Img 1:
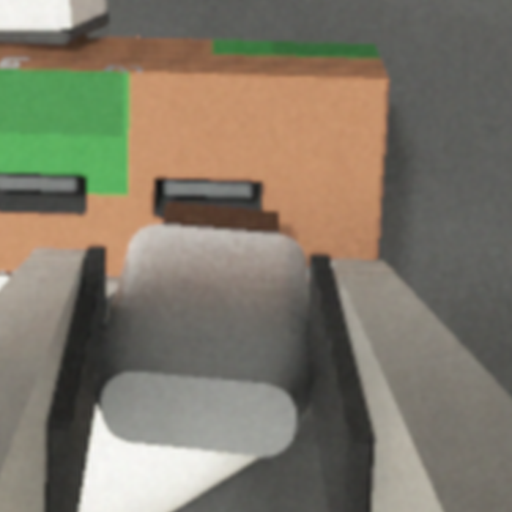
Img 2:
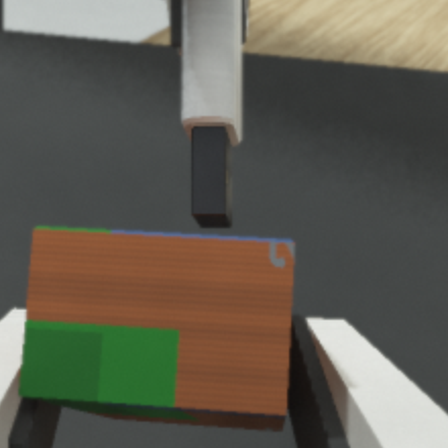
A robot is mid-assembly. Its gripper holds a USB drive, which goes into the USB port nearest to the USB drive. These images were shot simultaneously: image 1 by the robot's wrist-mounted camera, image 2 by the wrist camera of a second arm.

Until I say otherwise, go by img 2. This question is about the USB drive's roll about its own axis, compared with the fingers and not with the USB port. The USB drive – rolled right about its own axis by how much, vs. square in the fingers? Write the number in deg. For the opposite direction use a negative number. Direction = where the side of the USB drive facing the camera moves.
-2
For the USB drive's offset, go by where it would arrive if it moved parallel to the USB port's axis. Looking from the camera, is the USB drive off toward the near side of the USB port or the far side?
Far side
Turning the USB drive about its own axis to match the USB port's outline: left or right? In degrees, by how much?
2 degrees right
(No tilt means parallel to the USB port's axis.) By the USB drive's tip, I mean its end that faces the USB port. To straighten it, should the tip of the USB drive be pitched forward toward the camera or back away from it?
The tip should be pitched forward toward the camera.
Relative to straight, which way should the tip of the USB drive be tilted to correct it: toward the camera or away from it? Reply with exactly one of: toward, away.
toward
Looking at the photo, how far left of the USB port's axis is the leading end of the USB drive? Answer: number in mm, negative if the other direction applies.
0.8
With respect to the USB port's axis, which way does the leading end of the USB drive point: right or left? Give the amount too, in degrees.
3 degrees right
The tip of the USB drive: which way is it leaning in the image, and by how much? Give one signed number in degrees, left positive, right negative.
-3°
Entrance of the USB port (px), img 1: (207, 199)
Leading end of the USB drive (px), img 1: (221, 226)
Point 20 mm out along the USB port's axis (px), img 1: (207, 266)
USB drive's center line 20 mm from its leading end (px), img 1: (213, 289)
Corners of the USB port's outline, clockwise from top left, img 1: (152, 176), (264, 180), (262, 221), (152, 218)
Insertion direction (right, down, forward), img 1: [0.08, -0.29, 0.95]
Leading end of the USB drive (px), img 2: (212, 222)
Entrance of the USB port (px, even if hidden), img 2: (213, 300)
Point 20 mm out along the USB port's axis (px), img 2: (222, 153)
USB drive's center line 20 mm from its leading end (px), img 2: (212, 78)
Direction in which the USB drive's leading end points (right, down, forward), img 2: [-0.01, 0.99, -0.15]
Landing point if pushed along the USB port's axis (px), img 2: (207, 301)
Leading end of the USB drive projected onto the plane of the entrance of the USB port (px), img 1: (220, 192)
